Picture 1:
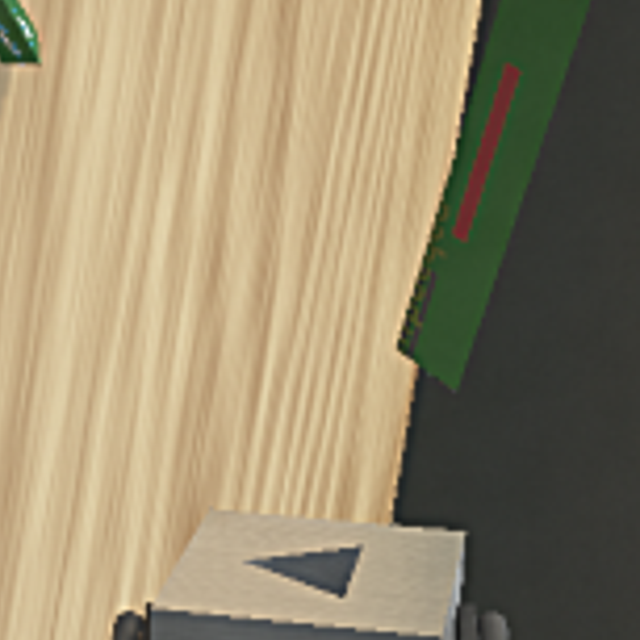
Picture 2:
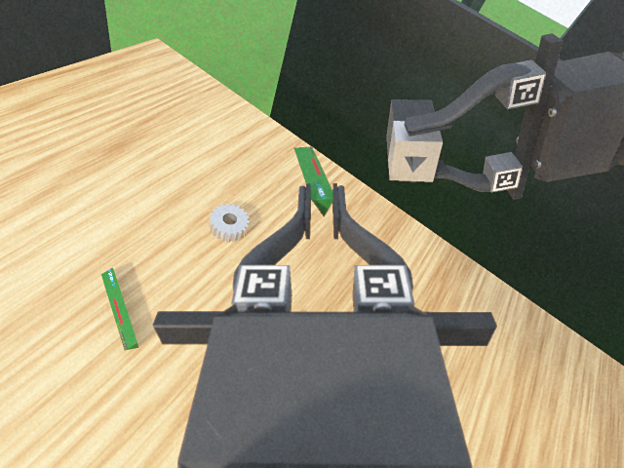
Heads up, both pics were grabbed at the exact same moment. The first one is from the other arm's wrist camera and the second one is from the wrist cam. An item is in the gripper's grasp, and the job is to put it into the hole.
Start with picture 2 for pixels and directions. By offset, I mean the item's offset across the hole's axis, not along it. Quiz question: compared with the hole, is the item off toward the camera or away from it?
Toward it

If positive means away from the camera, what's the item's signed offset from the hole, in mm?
-8.8 mm

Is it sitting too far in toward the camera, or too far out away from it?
Too far in toward the camera

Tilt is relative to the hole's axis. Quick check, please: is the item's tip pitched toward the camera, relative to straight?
No

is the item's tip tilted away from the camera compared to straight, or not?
yes

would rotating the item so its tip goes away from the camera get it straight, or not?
no

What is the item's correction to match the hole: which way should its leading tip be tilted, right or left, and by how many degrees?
Right, 15.2 degrees

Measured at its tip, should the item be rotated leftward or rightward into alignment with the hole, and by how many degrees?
Rightward, 15.2°

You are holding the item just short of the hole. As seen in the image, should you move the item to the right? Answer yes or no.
Yes
